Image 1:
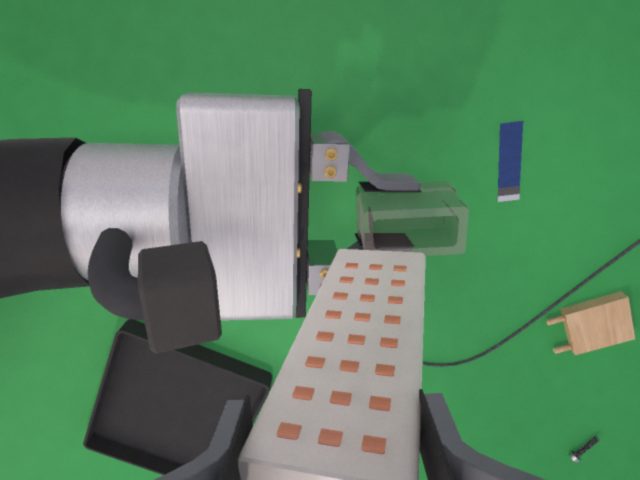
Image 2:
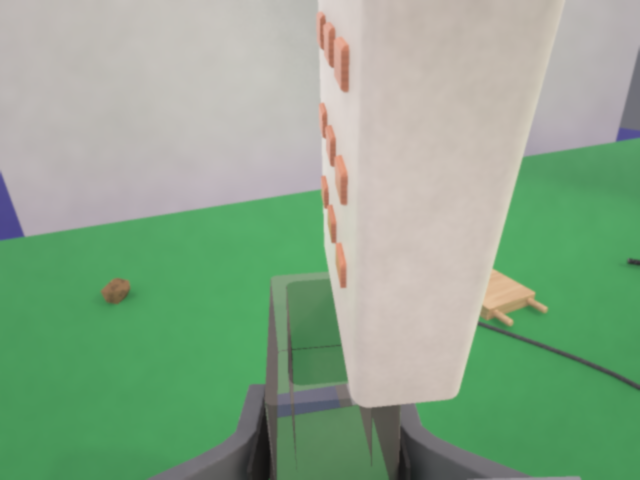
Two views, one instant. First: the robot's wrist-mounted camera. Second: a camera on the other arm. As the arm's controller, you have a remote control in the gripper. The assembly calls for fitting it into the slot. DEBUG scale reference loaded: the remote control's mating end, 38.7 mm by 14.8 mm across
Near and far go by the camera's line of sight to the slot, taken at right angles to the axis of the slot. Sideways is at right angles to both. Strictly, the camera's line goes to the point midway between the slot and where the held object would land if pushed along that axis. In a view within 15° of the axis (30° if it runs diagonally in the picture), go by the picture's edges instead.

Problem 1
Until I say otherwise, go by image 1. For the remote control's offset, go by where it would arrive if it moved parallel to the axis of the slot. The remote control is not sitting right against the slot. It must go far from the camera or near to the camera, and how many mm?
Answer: Near to the camera, by 2 mm.
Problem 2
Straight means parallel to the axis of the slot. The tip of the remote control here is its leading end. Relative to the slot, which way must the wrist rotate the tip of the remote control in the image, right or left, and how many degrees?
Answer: Left, 12 degrees
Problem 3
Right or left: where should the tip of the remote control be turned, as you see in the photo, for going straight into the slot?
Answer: left
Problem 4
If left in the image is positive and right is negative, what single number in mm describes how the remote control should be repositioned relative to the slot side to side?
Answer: -20 mm
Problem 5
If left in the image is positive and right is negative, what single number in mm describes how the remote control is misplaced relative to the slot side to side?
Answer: +20 mm
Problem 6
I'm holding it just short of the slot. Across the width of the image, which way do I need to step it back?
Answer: To the right.
